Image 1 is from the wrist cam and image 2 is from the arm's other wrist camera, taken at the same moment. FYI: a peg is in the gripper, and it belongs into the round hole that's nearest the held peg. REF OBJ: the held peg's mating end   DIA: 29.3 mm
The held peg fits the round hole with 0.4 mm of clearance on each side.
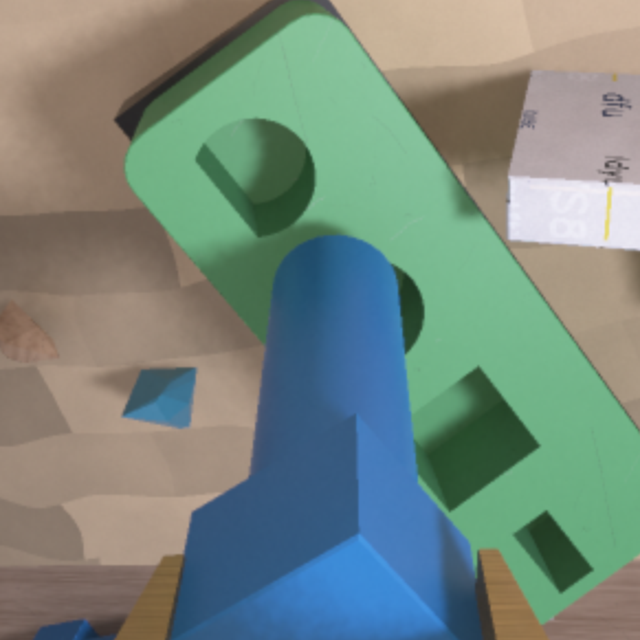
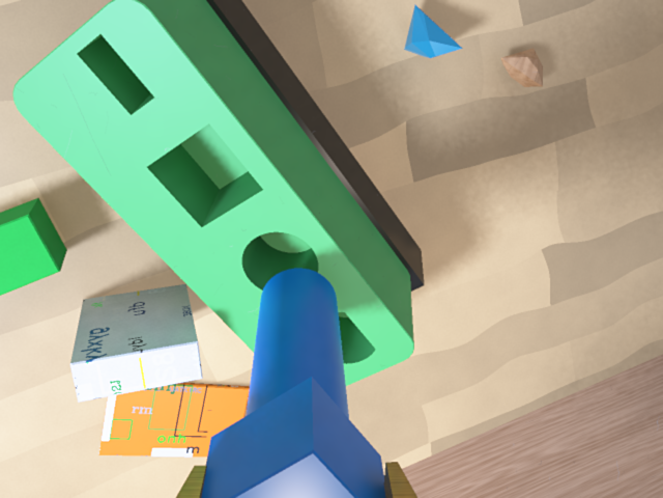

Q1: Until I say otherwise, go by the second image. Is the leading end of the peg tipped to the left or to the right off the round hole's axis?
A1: left
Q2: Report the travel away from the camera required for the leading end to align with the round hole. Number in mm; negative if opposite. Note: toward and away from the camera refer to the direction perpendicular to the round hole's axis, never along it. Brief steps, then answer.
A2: The second image: leading end at (298, 302), round hole at (280, 264)
The first image: leading end at (335, 290), round hole at (364, 316)
Let g be the gap along the axis, d the offset away from the second image's camera, and s the offset to the right in the second image
s ≈ 10.0 mm
In the second image it looks 12.3 mm out along the axis: 0.59 g + 0.81 d - 0.03 s = 12.3
In the first image it looks -8.1 mm out along the axis: 0.39 g - 0.8 d - 0.45 s = -8.1
Solving: g = 9.1 mm, d = 8.9 mm
Final answer: -8.9
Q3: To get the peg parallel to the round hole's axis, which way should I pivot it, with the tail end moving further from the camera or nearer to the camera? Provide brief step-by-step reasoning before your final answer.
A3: Leading end at (298, 302)
50 mm back along its center line: (298, 381)
If it were straight, that would be at (280, 401)
The difference has a component of 20.1 px nearer to the camera
At about 2.23 px/mm, that's 20.1 / 2.23 = 9.0 mm
Its tail end leans asin(9.0 / 50) = 10° that way, so its leading end points further from the camera
Final answer: further
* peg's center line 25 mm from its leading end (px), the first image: (334, 348)
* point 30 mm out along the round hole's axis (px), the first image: (383, 366)
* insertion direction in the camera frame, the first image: [-0.16, -0.26, 0.95]
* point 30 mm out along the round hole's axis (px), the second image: (268, 314)
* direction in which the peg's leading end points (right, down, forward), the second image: [-0.04, -0.41, 0.91]
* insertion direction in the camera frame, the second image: [0.07, -0.55, 0.83]
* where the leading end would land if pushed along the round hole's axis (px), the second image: (301, 287)
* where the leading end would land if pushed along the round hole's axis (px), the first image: (331, 277)
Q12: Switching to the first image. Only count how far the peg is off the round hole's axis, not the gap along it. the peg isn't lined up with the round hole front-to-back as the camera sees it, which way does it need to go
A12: back, away from the camera
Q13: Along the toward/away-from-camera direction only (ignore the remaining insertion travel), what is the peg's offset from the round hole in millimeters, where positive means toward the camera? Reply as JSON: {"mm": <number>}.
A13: {"mm": 12.5}
